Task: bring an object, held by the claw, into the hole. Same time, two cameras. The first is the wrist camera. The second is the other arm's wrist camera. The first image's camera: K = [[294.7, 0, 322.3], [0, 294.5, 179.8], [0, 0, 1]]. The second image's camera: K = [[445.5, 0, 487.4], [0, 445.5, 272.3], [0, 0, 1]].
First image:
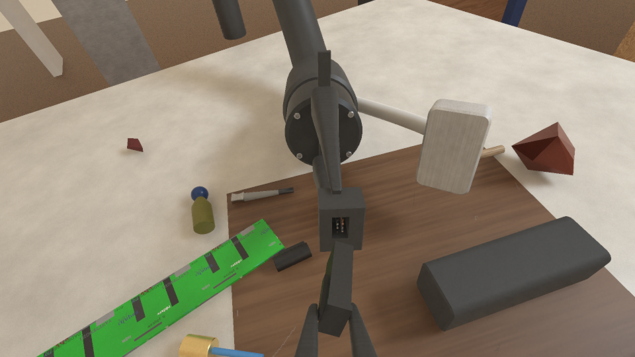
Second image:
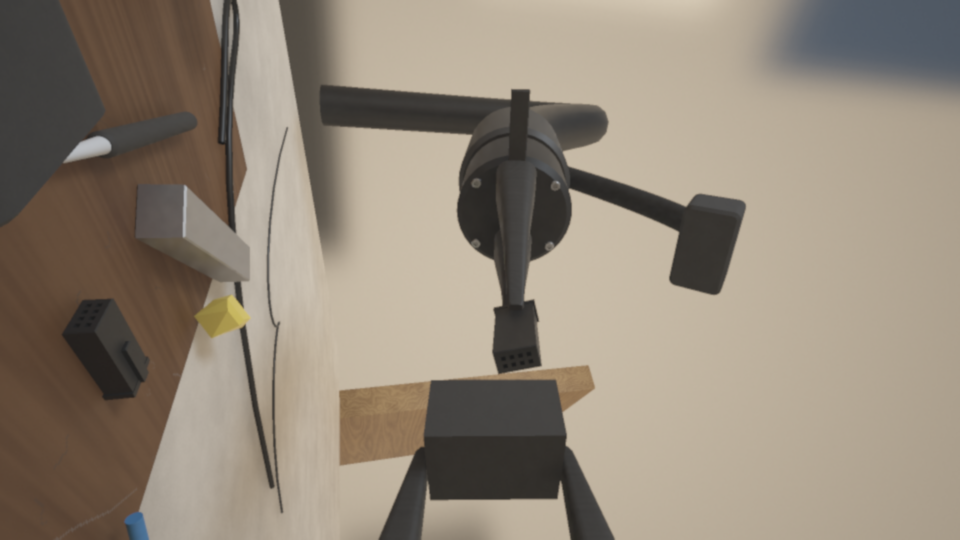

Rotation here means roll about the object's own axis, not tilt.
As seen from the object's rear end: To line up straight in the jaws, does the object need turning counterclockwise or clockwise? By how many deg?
counterclockwise, 16°
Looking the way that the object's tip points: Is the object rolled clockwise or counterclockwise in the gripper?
clockwise
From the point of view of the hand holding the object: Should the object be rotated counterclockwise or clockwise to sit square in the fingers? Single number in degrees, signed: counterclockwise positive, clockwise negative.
16
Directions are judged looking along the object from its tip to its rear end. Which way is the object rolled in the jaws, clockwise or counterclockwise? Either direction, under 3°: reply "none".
counterclockwise
